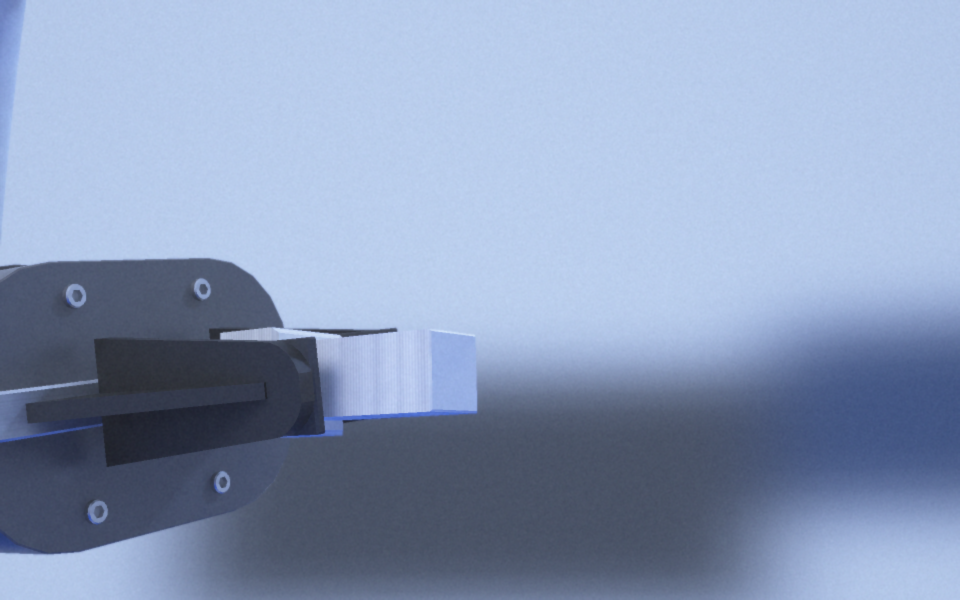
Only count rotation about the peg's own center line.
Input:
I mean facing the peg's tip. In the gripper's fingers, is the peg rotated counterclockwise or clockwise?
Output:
Clockwise
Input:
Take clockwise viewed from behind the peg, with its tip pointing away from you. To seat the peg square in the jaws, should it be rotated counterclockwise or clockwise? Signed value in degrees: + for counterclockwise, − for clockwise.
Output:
-8
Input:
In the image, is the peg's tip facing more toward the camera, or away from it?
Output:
Toward
